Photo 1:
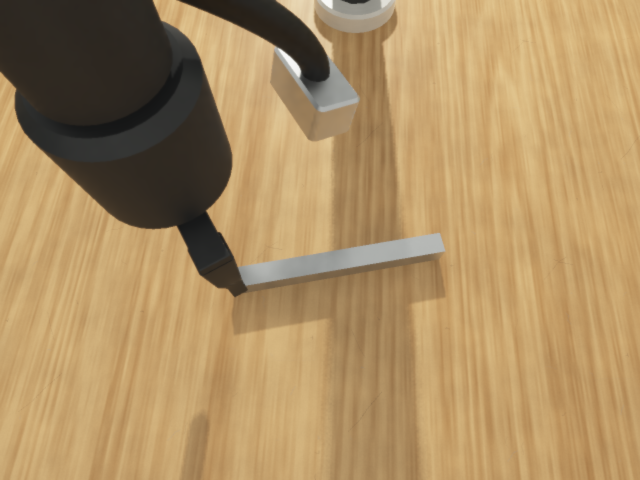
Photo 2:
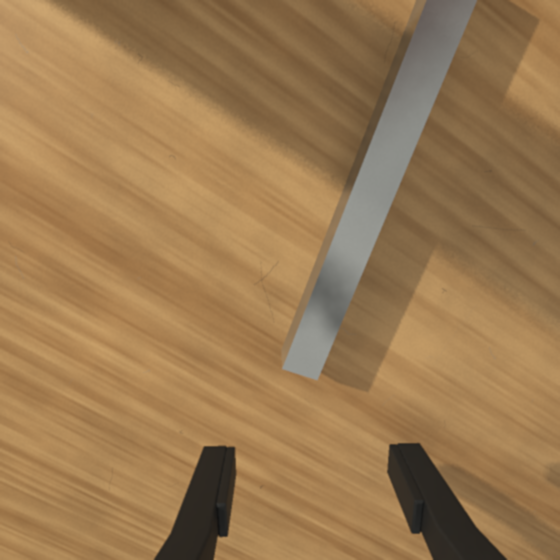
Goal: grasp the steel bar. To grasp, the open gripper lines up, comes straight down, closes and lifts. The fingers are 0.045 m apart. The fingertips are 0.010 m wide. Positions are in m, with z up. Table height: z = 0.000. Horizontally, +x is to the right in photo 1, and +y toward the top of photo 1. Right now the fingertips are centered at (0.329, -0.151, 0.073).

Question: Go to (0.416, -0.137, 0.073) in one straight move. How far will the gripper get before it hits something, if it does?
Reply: All the way
